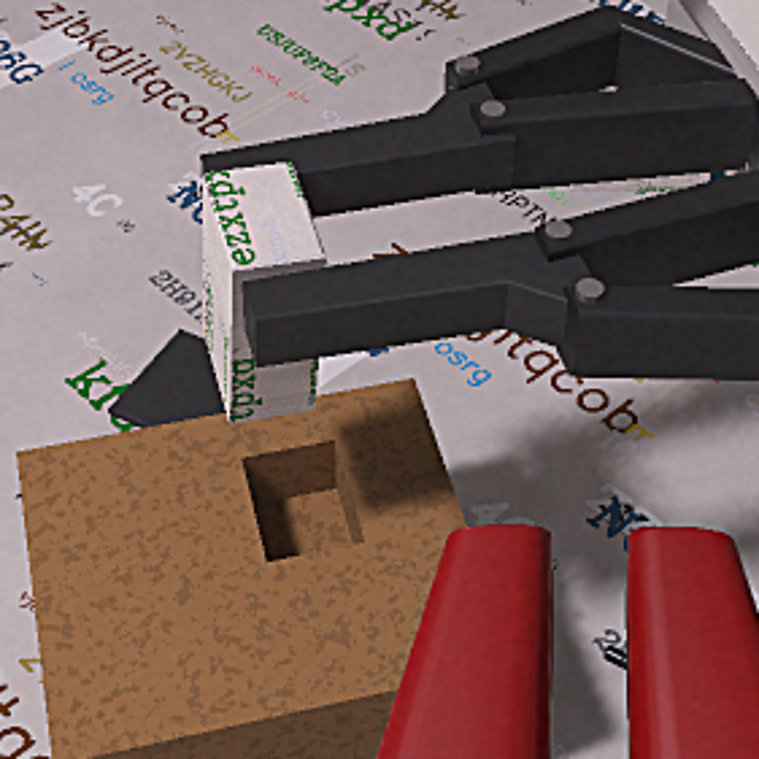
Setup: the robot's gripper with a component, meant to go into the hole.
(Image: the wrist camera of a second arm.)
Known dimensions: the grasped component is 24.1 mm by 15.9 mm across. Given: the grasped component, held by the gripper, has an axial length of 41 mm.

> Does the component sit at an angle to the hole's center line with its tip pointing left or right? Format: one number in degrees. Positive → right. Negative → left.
-5

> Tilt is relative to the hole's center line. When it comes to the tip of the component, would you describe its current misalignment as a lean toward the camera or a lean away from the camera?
Away

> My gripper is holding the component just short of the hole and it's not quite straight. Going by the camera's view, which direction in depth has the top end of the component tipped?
Toward the camera

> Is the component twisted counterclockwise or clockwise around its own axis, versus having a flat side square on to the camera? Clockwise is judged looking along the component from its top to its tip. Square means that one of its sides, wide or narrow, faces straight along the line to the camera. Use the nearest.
Counterclockwise

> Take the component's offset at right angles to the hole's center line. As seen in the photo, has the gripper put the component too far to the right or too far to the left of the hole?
It has put it too far to the left.

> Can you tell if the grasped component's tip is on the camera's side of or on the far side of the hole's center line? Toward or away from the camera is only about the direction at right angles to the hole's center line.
Camera's side

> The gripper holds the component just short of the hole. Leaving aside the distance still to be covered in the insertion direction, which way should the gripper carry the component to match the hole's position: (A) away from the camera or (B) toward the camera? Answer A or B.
A

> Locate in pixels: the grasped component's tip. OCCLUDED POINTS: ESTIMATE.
(257, 370)

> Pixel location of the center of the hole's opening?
(301, 499)

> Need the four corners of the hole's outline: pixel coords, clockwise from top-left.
(241, 457), (334, 440), (365, 542), (266, 562)

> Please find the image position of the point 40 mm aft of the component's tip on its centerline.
(263, 216)

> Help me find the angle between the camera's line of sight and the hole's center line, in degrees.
39°

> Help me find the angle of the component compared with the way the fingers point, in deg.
87°

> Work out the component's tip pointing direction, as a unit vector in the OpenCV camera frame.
[-0.10, 0.68, 0.73]

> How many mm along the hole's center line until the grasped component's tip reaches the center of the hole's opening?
42.1 mm

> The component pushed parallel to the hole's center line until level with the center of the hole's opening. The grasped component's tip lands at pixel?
(270, 512)
